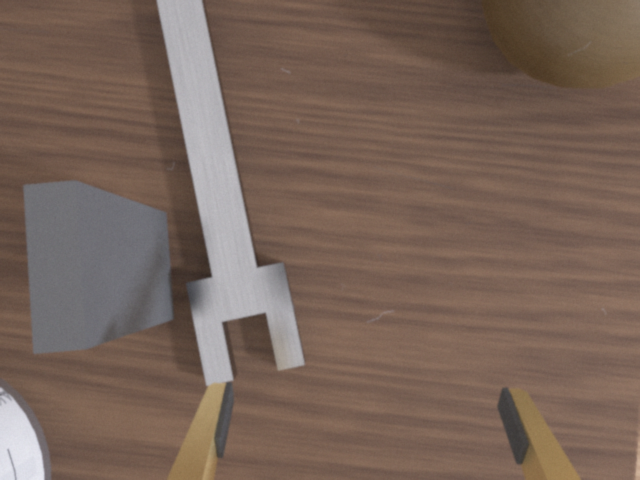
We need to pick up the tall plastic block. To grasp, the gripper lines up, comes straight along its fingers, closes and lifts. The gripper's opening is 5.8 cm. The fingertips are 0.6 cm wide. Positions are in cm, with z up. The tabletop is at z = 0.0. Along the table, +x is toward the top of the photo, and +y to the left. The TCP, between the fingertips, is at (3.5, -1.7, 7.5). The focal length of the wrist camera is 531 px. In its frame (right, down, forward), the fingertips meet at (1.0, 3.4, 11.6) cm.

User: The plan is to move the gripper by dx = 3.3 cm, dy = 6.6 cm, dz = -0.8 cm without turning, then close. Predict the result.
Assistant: It's held firmly, and lifts cleanly.

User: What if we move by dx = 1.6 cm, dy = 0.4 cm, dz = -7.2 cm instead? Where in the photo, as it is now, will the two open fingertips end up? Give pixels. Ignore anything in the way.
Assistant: (256, 297) and (419, 300)

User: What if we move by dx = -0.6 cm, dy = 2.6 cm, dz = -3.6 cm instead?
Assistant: (164, 384) and (367, 388)

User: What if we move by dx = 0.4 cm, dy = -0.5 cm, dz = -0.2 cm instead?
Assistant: (258, 371) and (519, 376)
